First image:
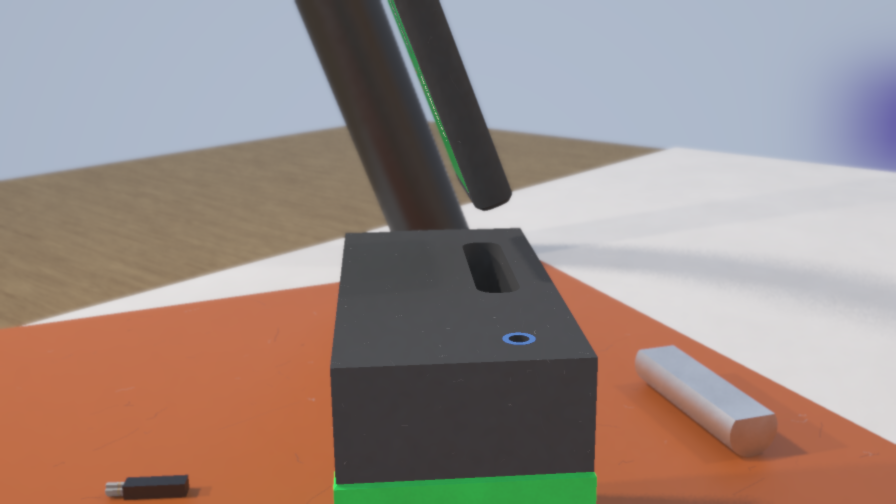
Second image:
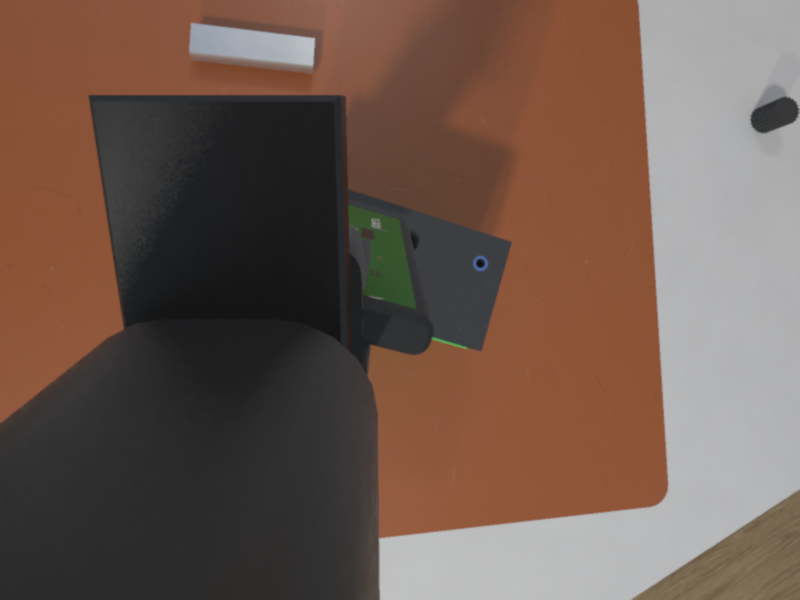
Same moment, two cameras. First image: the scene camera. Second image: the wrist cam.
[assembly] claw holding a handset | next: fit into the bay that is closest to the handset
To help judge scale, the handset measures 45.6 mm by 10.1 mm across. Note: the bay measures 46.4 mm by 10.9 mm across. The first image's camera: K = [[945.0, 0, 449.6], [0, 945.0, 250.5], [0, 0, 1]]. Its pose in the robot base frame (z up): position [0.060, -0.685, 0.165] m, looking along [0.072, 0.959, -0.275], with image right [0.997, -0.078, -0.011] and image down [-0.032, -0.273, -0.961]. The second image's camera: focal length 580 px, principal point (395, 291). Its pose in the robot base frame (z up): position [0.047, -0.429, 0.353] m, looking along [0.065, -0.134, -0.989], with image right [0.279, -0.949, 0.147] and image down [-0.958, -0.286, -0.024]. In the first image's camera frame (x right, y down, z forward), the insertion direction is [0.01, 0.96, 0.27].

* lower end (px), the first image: (485, 190)
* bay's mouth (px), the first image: (489, 265)
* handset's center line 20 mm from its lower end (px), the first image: (458, 122)
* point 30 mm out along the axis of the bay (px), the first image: (489, 154)
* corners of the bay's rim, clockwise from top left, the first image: (460, 243), (498, 241), (522, 292), (477, 293)
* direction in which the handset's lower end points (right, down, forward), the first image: [0.36, 0.89, 0.28]
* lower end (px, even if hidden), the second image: (354, 216)
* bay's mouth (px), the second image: (370, 228)
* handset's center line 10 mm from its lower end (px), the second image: (353, 221)
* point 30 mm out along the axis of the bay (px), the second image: (377, 218)
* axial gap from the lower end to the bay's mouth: 18.4 mm
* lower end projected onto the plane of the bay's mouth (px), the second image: (351, 222)
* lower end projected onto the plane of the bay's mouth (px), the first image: (485, 256)
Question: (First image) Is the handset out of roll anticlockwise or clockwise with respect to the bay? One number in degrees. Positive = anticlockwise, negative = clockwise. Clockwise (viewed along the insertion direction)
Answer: 2
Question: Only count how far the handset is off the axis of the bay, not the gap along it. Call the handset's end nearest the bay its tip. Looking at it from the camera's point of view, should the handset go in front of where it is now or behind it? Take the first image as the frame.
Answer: front
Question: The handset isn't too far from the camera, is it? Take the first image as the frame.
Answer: Yes, it is.
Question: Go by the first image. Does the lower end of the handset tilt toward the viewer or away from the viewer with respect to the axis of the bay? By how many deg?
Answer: 2 deg away
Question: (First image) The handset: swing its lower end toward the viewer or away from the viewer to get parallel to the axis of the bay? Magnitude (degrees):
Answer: 2 deg toward
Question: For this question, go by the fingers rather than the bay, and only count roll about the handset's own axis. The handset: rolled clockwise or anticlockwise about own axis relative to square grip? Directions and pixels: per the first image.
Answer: clockwise
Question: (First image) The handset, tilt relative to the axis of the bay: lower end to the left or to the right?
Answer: right
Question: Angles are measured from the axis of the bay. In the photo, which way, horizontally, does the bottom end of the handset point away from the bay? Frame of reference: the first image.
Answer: Right
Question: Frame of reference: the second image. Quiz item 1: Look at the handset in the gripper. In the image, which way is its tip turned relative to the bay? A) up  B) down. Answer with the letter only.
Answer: A
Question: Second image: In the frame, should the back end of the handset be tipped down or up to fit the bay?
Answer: up
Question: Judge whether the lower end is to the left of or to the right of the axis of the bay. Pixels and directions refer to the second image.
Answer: left
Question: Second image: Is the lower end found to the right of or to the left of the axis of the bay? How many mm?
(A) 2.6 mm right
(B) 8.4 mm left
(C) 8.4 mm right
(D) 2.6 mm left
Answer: B
